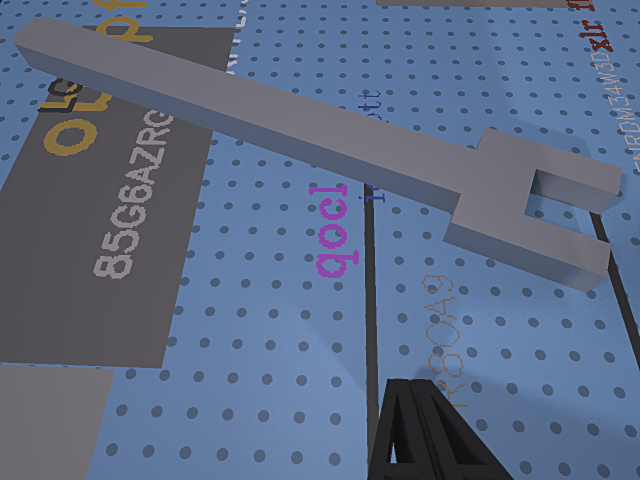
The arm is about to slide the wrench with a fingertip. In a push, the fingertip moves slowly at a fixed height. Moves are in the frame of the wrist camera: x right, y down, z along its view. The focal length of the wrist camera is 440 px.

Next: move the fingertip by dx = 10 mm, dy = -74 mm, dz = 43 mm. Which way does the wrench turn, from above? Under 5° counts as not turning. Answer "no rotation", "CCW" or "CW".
CCW
